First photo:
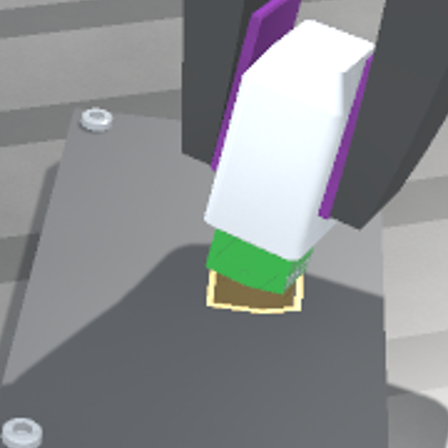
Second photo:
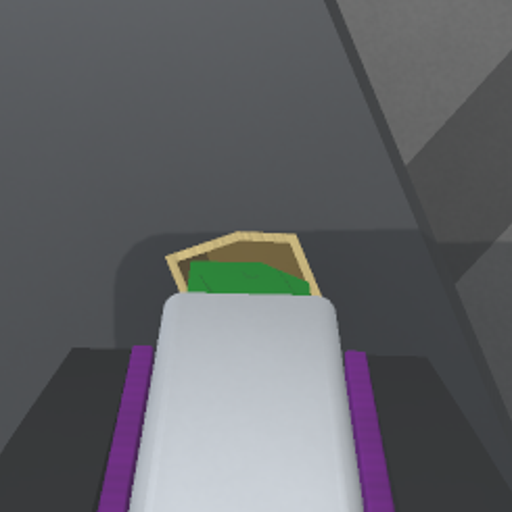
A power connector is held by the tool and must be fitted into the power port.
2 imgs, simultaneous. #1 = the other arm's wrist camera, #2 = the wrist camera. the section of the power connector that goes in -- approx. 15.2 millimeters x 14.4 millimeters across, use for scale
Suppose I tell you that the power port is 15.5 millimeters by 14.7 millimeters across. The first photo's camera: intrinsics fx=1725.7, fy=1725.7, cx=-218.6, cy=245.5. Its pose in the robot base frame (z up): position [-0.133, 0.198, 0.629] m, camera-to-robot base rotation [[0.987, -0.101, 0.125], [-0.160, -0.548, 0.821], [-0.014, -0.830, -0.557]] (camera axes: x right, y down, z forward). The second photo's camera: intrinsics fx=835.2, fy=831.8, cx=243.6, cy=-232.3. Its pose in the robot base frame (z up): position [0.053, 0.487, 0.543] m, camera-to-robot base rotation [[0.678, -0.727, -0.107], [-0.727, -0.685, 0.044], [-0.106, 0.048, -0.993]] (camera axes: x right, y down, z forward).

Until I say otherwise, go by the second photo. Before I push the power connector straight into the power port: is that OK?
No. Tilt the power connector's tail end 5 deg to the left and 3 deg away from the viewer, pivoting on its leading end. Roll it 23 deg anticlockwise, as seen from its tail end. Then guide it straight in.
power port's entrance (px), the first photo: (255, 285)
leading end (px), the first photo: (258, 266)
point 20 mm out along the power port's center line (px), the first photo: (270, 194)
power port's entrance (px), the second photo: (252, 299)
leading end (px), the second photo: (249, 323)
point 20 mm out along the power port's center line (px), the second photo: (233, 432)
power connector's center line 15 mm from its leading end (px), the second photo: (247, 420)
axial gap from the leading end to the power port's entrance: 4.2 mm
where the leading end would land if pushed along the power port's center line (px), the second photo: (252, 299)
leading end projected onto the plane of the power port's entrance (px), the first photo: (255, 285)
